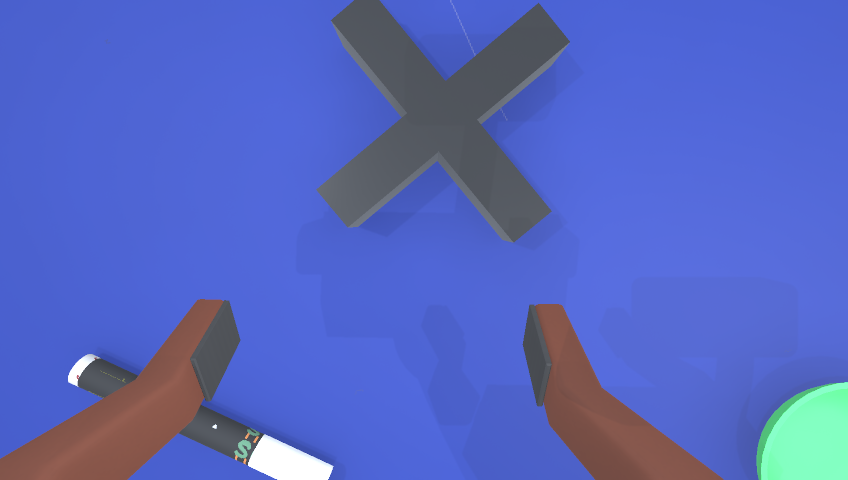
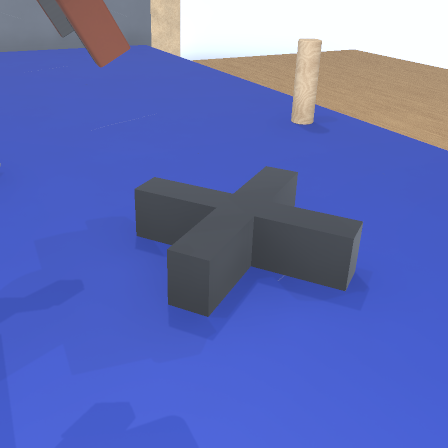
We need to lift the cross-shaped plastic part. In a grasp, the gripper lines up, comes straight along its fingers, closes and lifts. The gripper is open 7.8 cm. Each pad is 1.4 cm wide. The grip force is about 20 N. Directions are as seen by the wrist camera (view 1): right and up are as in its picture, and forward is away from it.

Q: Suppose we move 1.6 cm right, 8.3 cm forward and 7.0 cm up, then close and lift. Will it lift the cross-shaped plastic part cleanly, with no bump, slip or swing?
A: No.

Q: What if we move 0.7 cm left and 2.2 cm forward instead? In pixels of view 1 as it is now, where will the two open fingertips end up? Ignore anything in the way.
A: (240, 308) and (486, 311)

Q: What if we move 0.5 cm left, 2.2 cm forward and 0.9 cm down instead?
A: (250, 337) and (495, 341)

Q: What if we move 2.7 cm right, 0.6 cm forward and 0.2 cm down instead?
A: (340, 322) and (618, 326)

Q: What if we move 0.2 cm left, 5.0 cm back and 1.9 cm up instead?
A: (96, 259) and (583, 265)

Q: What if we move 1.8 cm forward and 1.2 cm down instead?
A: (259, 348) and (512, 351)
